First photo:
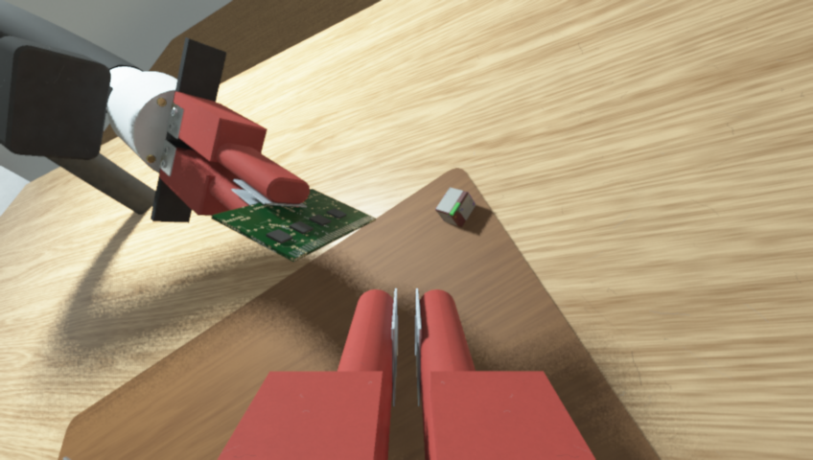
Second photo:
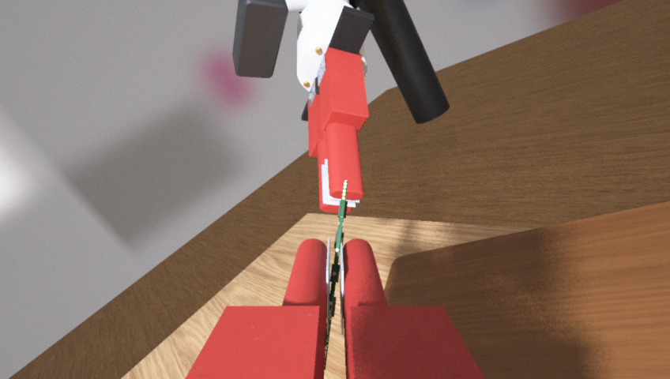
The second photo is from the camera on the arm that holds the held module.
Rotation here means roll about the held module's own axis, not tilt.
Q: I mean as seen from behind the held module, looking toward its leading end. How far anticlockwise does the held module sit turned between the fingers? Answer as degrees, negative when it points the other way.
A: -7
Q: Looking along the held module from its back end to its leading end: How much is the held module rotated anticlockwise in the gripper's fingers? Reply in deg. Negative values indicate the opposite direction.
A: -7
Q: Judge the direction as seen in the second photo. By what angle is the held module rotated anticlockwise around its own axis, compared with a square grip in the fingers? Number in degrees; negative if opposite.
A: -7
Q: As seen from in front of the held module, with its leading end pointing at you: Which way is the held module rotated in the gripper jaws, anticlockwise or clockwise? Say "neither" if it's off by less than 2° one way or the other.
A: anticlockwise
